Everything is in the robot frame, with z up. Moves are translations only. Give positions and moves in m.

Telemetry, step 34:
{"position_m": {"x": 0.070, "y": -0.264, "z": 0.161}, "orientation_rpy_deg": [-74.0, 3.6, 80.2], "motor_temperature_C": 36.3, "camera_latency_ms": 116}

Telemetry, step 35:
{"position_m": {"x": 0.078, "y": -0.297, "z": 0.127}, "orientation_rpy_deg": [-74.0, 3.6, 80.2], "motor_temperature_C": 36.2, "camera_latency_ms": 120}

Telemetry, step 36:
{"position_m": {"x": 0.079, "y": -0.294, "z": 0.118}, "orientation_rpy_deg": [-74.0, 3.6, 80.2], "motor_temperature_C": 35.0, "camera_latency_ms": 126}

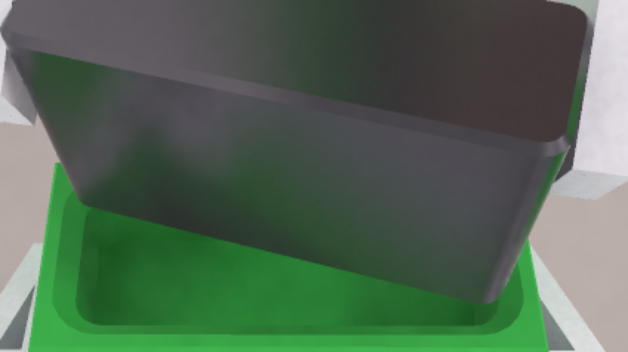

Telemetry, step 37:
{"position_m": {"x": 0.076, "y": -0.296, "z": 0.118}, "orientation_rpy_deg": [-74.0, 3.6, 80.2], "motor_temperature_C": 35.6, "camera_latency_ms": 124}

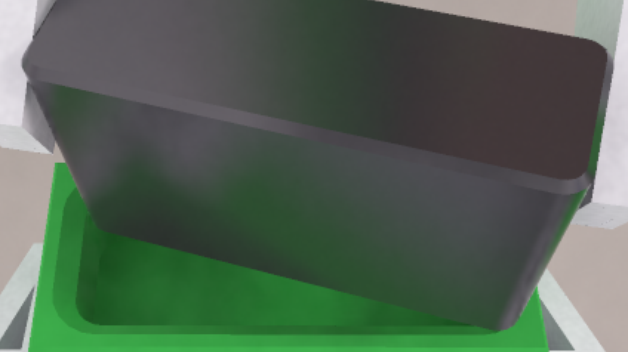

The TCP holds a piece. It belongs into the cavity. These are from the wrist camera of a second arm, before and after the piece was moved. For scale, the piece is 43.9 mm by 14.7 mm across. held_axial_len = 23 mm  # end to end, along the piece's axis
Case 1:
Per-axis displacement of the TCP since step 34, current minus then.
{"x": 0.006, "y": -0.032, "z": -0.043}
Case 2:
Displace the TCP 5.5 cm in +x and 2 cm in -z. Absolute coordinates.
{"x": 0.131, "y": -0.296, "z": 0.098}
